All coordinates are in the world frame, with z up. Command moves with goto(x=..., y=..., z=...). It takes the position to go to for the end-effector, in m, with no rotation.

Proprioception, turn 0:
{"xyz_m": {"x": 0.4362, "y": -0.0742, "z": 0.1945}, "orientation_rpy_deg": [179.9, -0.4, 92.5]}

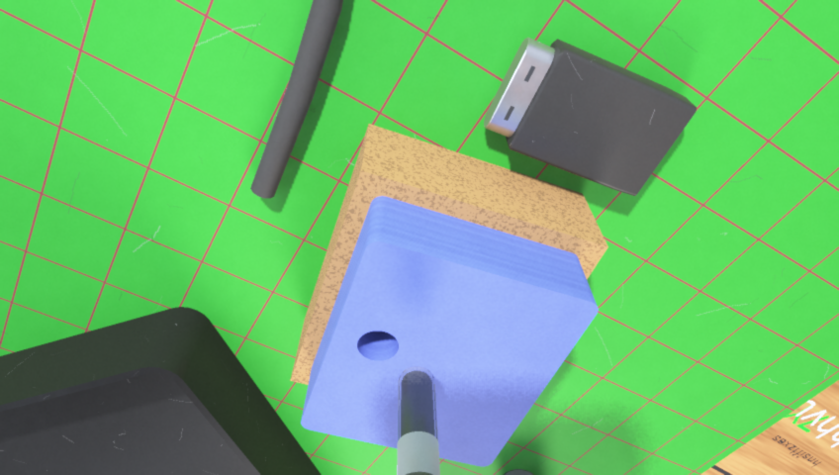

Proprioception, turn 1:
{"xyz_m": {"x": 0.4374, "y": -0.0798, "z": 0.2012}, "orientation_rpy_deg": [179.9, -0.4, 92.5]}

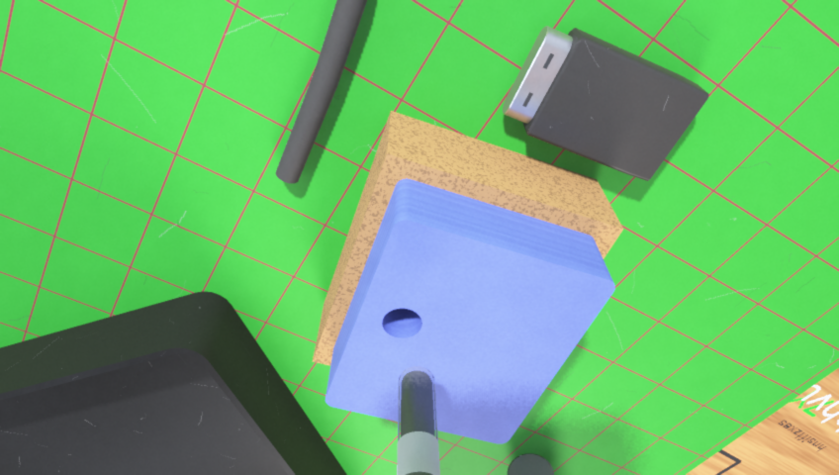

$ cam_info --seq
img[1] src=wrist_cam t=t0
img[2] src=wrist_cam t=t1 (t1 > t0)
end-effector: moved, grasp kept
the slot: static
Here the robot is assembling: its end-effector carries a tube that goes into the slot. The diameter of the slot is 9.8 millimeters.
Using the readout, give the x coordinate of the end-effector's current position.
0.4374 m
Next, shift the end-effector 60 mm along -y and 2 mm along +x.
goto(x=0.4394, y=-0.1398, z=0.2012)
